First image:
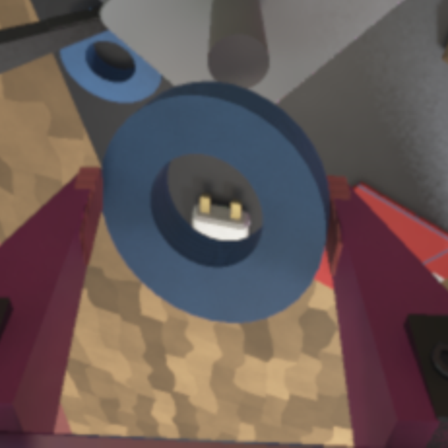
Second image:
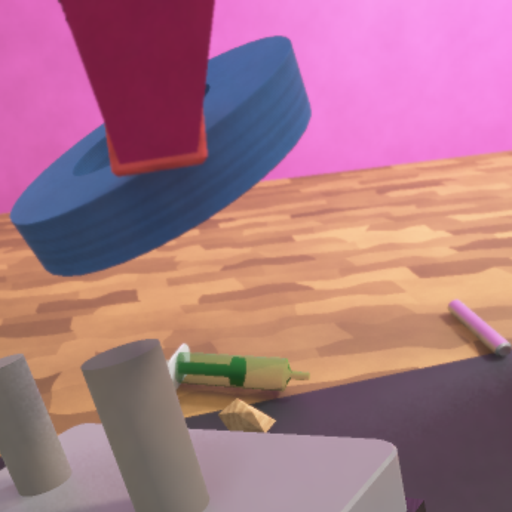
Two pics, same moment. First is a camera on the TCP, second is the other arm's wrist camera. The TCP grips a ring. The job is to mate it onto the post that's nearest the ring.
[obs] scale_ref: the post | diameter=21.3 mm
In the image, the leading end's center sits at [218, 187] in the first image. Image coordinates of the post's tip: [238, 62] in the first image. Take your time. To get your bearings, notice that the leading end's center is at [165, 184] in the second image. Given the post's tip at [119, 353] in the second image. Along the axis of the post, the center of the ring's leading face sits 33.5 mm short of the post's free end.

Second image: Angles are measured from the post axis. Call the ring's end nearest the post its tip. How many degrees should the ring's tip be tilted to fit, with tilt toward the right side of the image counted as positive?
-12°
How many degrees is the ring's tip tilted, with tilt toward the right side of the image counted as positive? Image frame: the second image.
12°
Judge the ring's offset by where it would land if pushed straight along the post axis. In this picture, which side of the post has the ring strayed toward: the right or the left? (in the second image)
It has strayed toward the right.
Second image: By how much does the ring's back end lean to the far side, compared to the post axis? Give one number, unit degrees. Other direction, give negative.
-17
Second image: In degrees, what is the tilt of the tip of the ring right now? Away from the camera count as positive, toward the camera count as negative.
+17°
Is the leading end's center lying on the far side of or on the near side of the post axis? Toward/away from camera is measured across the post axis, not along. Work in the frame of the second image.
Near side
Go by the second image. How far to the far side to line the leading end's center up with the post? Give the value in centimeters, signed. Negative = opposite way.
0.72
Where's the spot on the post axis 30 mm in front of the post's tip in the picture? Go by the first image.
[241, 115]
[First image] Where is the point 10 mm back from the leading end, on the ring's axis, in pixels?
[207, 206]
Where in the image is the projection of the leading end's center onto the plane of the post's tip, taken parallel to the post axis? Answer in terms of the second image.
[207, 331]
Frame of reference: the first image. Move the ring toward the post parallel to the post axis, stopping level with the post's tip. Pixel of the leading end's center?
[219, 118]
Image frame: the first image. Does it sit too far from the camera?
Yes.
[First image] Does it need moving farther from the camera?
No.
